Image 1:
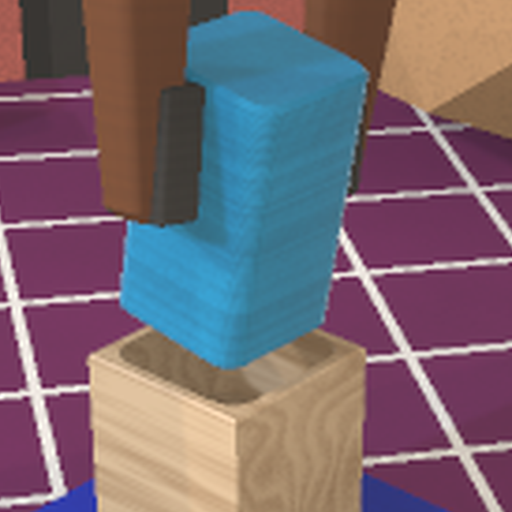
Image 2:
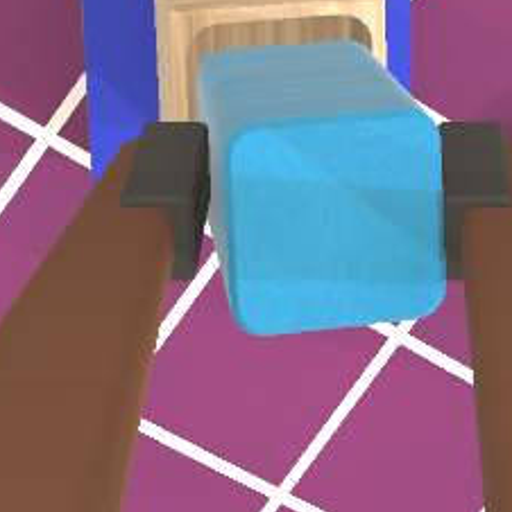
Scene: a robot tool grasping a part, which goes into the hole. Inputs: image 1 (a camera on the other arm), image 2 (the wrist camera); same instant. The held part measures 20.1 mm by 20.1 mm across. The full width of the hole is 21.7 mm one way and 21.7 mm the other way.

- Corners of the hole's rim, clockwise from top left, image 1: [106, 353], [222, 294], [348, 347], [234, 411]
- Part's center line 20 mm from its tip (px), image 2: [313, 178]
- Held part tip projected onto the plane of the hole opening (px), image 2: [281, 114]

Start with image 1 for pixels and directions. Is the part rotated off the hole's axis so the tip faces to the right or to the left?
Left

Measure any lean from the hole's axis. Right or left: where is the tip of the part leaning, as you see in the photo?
left
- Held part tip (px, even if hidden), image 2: [288, 130]

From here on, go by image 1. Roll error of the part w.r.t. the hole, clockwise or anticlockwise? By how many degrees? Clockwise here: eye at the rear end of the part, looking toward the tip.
0°
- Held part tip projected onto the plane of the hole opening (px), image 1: [222, 347]
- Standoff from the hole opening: 5 mm

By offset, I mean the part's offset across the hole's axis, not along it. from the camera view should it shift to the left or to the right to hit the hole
to the right
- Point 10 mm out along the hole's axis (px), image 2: [295, 140]
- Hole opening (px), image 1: [228, 350]
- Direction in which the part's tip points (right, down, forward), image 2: [-0.18, -0.09, 0.98]
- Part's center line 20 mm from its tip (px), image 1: [242, 174]
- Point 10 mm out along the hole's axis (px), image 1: [227, 279]

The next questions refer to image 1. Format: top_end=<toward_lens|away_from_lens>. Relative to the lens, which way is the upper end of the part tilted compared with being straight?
top_end=toward_lens

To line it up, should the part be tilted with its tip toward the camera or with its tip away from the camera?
Tilt it 5° with its tip toward the camera.
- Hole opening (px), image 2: [281, 107]
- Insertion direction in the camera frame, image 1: [-0.04, 0.83, 0.56]
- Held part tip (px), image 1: [222, 314]

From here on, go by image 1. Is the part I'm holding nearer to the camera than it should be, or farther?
It's farther than it should be.

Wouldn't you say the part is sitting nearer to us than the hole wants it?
No
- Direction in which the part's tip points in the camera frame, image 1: [-0.18, 0.77, 0.61]
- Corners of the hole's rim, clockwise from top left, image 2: [184, 26], [372, 11], [374, 183], [191, 201]

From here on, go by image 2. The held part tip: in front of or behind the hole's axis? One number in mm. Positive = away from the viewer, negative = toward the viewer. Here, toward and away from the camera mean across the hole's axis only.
1
